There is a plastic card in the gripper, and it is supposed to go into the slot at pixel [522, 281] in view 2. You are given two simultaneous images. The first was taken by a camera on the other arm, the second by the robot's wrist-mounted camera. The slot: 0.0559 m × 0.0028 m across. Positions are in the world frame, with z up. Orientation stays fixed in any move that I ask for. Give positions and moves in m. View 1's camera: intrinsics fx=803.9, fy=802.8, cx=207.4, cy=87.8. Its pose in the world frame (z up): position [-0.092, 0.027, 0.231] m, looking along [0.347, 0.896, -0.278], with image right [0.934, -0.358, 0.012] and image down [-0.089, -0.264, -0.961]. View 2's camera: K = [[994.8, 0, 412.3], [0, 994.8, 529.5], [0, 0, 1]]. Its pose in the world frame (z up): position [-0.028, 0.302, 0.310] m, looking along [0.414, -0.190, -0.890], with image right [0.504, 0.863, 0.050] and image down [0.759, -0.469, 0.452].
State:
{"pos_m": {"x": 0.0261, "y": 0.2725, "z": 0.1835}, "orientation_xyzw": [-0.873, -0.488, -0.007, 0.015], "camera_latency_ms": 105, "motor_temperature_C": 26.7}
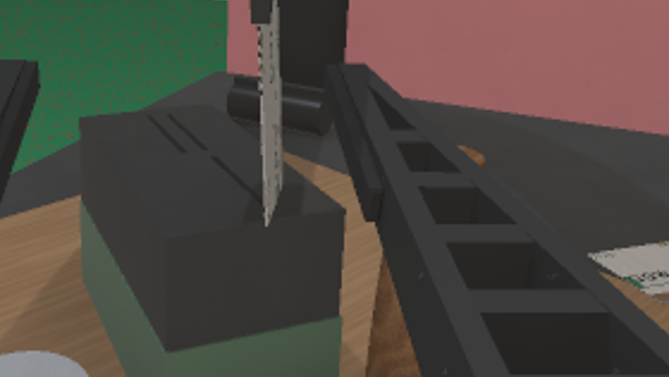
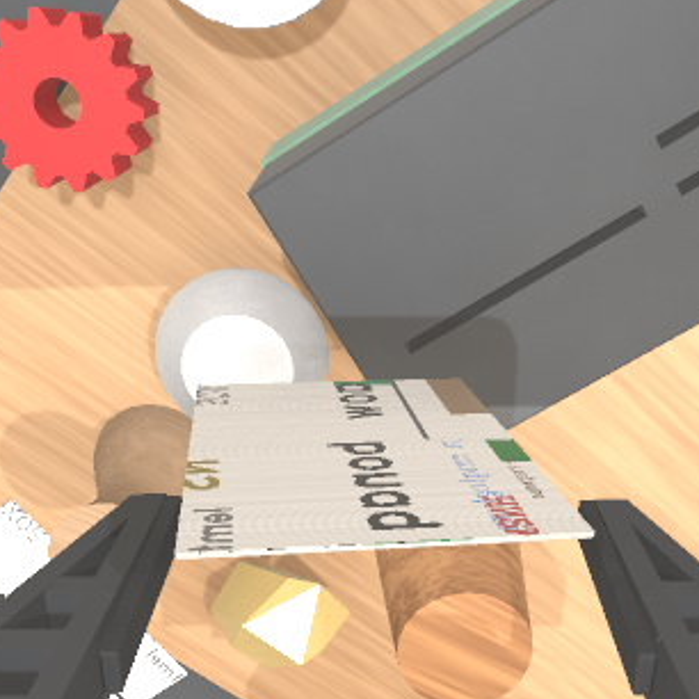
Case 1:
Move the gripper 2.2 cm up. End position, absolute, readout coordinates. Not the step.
{"x": 0.0261, "y": 0.2725, "z": 0.2055}
